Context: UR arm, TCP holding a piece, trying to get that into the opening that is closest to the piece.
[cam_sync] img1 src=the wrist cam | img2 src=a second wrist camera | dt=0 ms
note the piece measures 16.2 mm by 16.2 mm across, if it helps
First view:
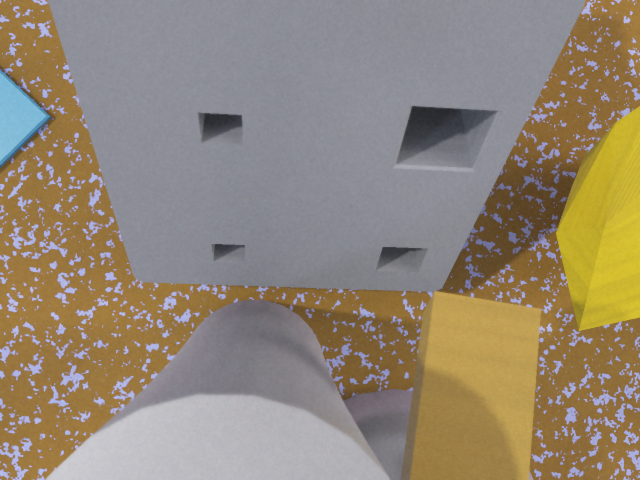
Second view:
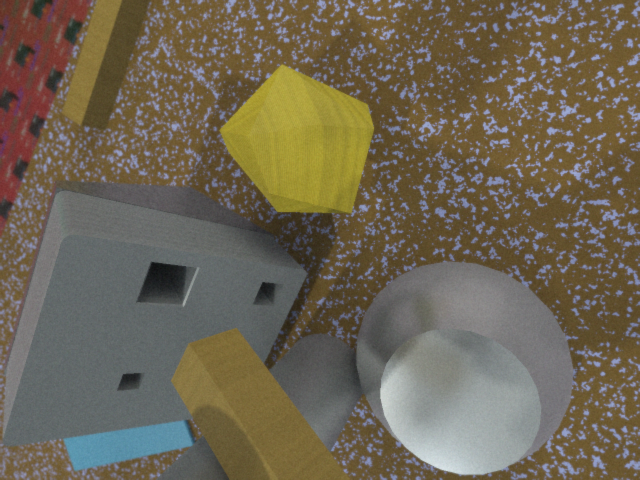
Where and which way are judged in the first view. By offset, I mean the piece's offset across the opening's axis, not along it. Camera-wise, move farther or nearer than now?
Nearer
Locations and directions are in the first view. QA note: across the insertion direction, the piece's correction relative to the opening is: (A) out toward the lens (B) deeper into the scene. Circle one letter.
A
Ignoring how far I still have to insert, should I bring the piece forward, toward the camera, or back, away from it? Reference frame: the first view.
I should bring it forward.
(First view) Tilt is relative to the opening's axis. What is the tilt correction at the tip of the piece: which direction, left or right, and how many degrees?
Left, 15°
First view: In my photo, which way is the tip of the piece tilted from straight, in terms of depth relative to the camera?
Toward the camera
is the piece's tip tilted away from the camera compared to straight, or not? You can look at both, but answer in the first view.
no
